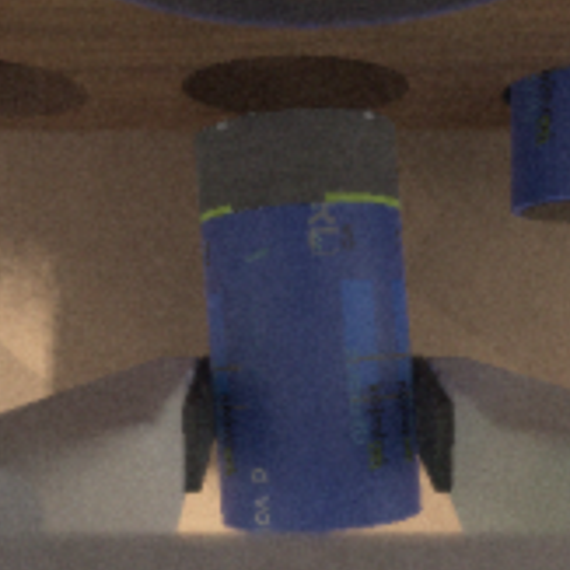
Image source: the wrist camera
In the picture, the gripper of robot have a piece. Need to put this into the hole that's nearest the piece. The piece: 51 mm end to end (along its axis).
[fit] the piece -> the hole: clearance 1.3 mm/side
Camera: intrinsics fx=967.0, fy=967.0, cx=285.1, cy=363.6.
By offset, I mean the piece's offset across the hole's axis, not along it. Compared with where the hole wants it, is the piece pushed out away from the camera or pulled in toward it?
Pushed out

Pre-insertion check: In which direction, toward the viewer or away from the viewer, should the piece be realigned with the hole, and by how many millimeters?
Toward the viewer, 4.0 mm

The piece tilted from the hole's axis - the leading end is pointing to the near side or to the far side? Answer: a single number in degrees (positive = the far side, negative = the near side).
+1

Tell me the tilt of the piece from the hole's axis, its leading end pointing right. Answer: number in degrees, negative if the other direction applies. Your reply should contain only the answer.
-4

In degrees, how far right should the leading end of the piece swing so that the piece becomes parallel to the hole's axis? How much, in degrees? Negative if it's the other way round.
+4

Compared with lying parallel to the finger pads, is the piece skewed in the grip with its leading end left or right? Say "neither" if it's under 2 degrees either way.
Left

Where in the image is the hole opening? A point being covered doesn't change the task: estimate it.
(295, 89)

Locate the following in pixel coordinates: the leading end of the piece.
(293, 132)

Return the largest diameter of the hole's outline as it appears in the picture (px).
228 px

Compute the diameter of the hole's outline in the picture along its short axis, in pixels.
62 px

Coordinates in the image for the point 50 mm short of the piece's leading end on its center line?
(321, 516)

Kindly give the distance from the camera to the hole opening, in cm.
12.6 cm

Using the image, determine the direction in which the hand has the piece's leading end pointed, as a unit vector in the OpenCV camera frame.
[-0.07, -1.00, 0.00]

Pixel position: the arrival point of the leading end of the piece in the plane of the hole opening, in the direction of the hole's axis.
(293, 98)

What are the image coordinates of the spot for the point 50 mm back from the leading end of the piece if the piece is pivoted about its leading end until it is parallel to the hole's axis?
(293, 517)
